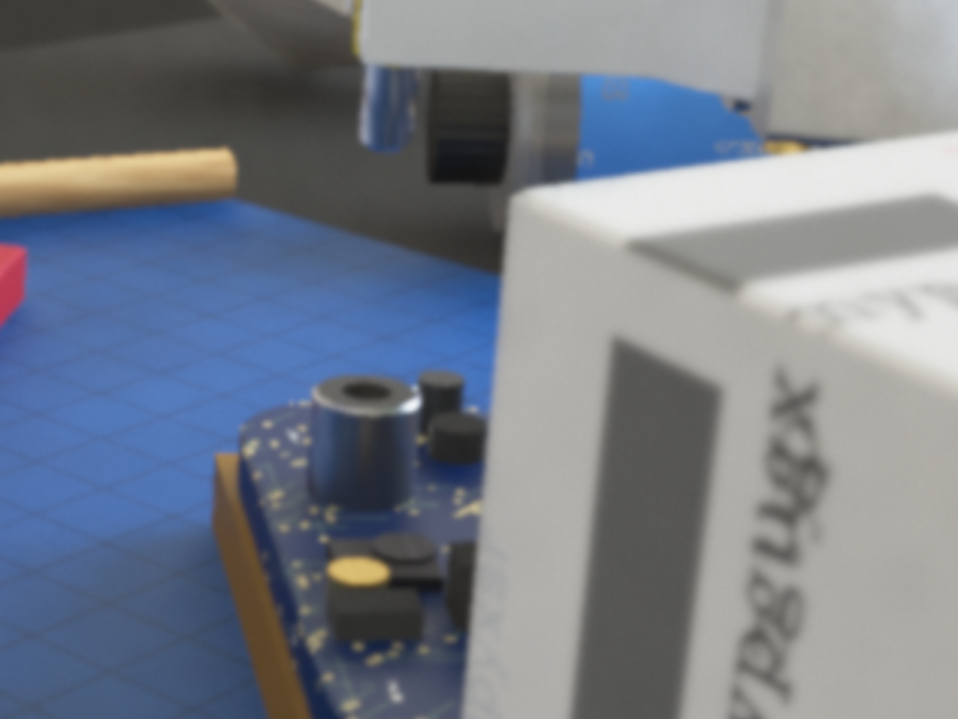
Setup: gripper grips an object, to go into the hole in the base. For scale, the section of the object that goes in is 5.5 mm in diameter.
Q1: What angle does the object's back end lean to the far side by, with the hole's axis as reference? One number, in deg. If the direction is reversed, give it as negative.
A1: -11
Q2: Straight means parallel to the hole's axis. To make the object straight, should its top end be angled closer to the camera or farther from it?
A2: It should be angled farther from the camera.
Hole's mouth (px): (366, 391)
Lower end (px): (384, 144)
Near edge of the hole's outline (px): (366, 400)
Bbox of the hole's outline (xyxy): [341, 383, 392, 400]
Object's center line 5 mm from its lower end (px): (388, 101)
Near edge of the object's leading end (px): (383, 152)
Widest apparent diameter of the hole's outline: 51 px
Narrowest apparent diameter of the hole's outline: 18 px
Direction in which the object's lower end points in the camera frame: [-0.05, 0.81, 0.58]
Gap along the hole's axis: 28.3 mm
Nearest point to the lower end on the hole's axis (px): (383, 144)
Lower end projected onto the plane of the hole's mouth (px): (367, 391)
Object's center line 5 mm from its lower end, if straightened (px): (387, 98)
